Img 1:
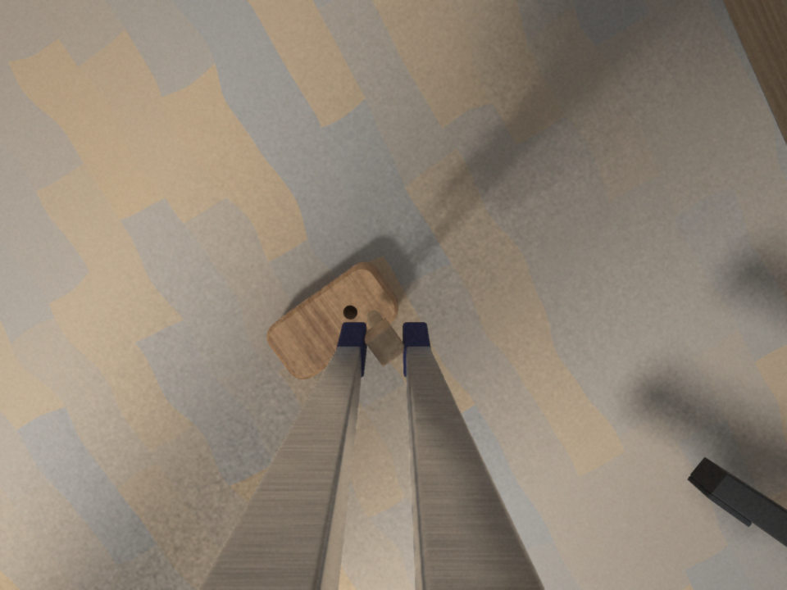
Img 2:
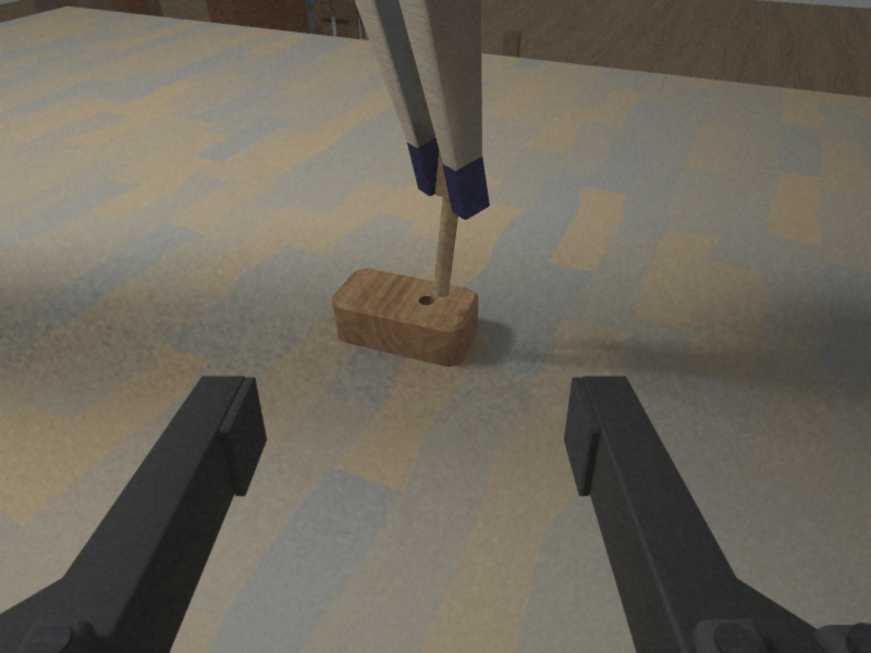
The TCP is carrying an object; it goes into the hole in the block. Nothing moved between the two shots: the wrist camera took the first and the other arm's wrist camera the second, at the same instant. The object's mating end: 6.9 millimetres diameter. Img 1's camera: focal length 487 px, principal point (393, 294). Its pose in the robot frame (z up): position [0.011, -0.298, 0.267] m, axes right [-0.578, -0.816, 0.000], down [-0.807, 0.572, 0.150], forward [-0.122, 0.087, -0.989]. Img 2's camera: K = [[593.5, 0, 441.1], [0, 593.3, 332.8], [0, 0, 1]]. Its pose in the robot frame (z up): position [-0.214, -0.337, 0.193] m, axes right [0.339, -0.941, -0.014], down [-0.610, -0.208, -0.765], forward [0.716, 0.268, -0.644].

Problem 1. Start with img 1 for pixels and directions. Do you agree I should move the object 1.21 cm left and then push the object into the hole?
Not yet. Tilt the object's back end 6° left and 3° down in the image, pivoting on its tip. Then make that move, and slide it straight in.
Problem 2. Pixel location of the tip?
(373, 317)
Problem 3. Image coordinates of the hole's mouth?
(350, 312)
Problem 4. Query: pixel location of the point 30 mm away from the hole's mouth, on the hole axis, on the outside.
(344, 325)
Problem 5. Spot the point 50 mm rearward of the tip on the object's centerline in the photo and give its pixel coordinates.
(382, 336)
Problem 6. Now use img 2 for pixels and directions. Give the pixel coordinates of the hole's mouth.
(426, 300)
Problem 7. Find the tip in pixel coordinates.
(440, 292)
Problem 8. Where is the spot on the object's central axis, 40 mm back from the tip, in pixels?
(450, 212)
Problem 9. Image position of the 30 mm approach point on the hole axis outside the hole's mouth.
(424, 243)
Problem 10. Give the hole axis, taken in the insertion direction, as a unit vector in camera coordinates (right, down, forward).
[0.01, 0.76, 0.64]
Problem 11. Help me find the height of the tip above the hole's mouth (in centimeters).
1.19 cm
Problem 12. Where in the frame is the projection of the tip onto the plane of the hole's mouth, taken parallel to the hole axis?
(441, 313)
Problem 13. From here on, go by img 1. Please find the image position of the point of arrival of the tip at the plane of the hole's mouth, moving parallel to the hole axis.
(374, 312)
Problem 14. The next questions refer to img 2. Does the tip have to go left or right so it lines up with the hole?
left
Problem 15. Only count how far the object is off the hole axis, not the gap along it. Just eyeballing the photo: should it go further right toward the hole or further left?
It should go further left.
